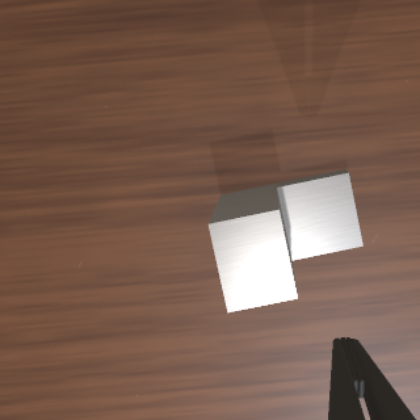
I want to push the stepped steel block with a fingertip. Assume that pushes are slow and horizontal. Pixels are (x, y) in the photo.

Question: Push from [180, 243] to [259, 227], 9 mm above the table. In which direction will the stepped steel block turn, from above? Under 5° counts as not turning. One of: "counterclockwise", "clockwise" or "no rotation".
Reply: no rotation
